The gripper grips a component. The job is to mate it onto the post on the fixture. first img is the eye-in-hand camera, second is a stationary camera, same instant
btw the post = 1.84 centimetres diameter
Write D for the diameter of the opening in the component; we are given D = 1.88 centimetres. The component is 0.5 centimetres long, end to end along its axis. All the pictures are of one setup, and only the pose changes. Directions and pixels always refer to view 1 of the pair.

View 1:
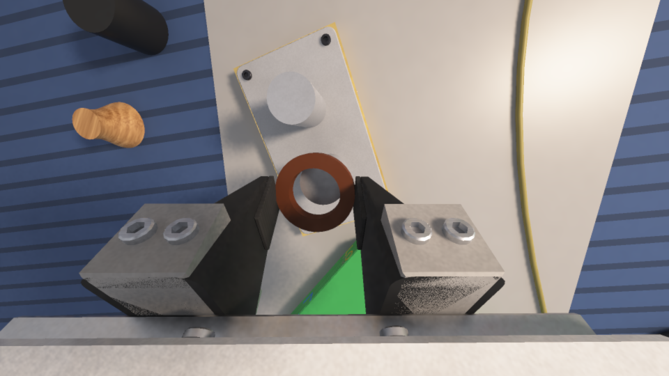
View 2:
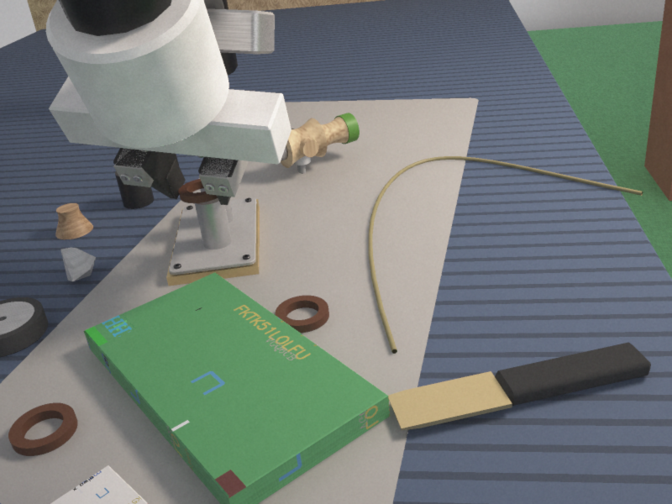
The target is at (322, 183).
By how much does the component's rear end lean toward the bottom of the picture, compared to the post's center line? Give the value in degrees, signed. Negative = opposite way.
-1
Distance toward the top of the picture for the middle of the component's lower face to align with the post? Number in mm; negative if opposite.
+2.3
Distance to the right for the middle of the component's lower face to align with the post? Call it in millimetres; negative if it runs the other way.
+1.6
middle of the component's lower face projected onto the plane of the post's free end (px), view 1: (318, 188)
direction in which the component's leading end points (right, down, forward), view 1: [0.12, -0.21, 0.97]

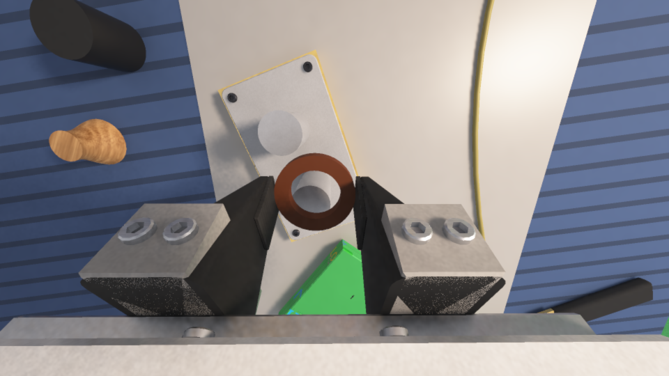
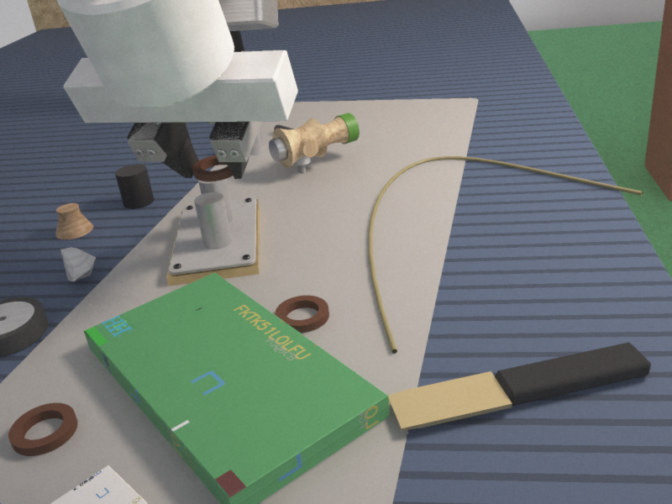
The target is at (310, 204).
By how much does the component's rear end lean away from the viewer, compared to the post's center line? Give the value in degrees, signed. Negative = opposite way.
+3
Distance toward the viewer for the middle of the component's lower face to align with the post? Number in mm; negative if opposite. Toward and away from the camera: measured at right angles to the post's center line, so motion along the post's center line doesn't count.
-11.8
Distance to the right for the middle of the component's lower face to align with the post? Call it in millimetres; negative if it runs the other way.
-0.9
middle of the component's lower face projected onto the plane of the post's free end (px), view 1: (318, 181)
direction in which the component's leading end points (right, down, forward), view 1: [-0.01, -0.35, 0.94]

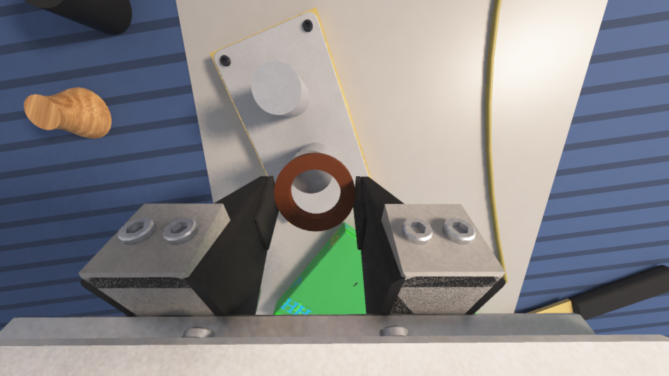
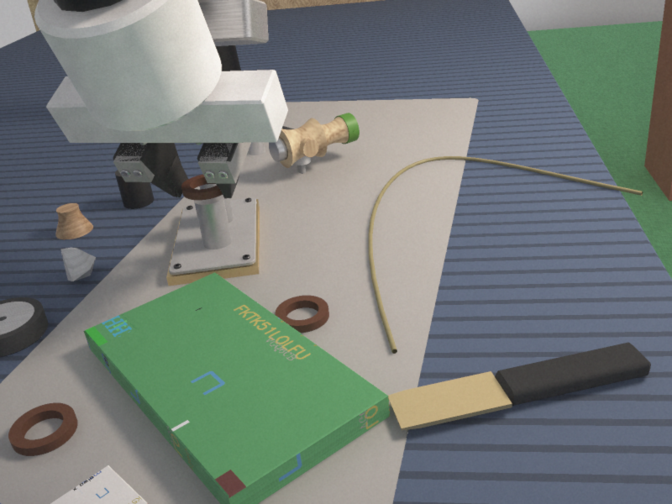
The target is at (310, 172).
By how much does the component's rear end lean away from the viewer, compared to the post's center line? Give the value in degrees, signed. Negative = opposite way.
0
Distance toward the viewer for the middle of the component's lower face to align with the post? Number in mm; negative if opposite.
+4.2
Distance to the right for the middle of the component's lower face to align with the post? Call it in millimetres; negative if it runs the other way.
-4.2
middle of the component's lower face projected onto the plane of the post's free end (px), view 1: (317, 184)
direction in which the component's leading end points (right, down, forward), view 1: [-0.01, -0.29, 0.96]
